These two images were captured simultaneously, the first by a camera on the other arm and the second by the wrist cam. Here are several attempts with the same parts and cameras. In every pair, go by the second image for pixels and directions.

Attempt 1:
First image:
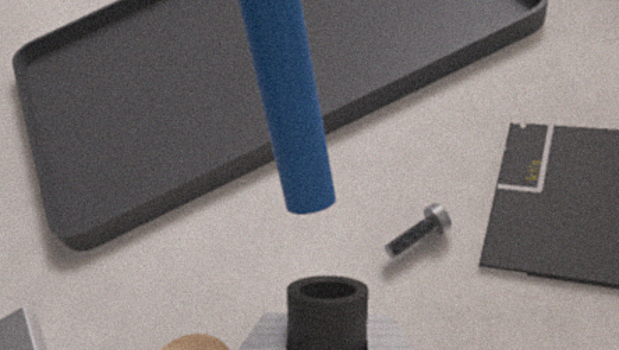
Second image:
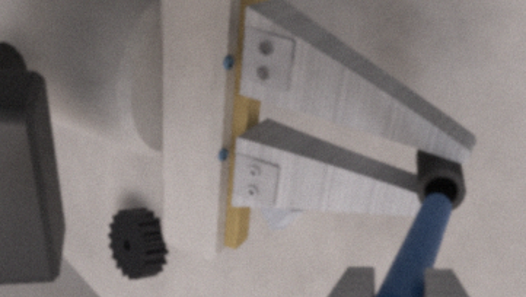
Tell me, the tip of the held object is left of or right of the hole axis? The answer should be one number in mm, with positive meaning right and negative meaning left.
-1.8

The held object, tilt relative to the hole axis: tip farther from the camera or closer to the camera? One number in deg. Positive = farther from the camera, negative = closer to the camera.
13.8
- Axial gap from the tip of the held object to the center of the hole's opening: 17.0 mm

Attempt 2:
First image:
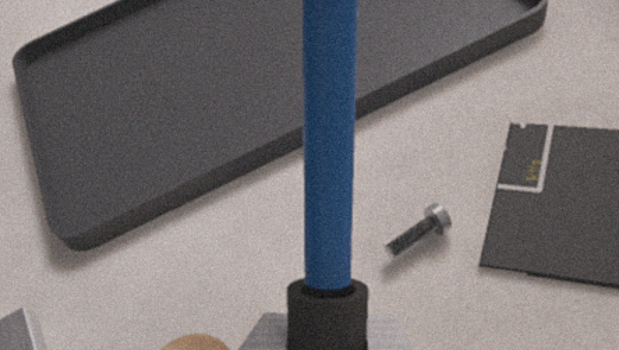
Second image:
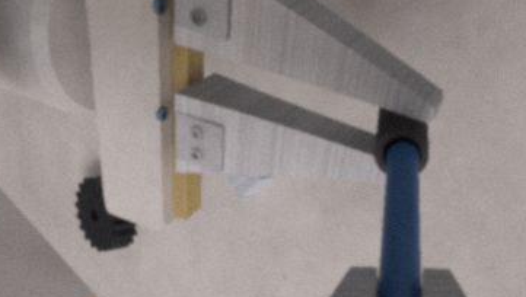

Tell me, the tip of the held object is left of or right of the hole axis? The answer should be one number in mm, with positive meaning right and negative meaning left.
0.4

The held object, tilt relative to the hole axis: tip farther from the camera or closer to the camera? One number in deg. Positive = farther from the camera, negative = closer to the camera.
-0.1
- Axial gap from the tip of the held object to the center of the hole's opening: 1.3 mm

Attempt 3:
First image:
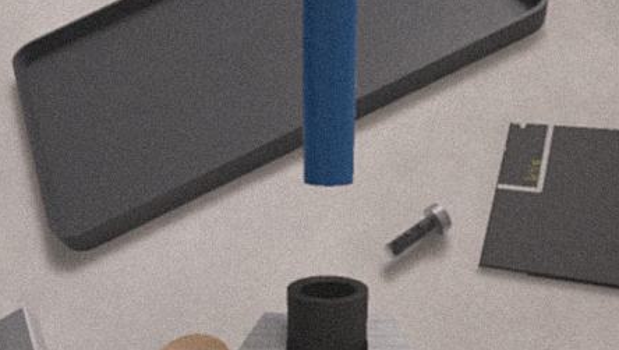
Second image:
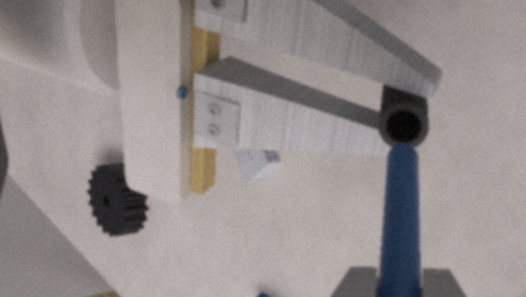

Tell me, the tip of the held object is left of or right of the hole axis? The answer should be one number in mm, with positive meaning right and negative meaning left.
0.0

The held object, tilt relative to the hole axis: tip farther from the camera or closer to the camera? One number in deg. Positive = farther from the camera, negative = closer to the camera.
0.0
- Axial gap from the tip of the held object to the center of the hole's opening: 20.2 mm

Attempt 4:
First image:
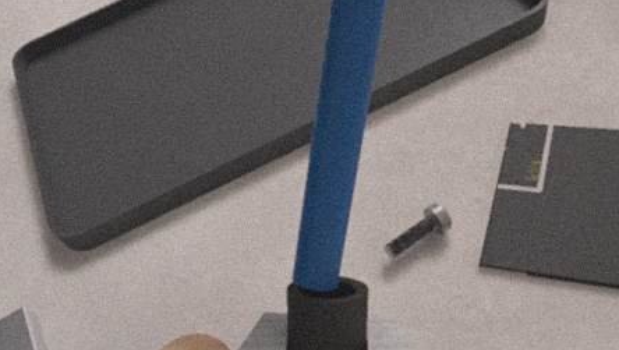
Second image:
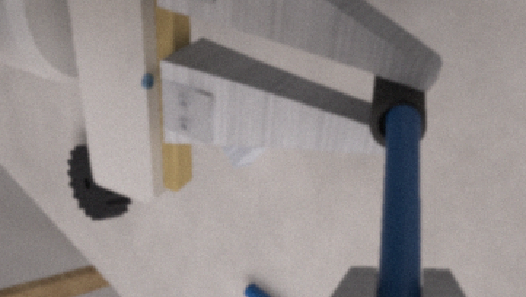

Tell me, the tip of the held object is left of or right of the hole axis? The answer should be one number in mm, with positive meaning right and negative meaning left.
1.4

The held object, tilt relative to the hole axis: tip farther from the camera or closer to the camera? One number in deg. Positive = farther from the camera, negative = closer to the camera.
-8.8
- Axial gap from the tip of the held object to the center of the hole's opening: 0.8 mm
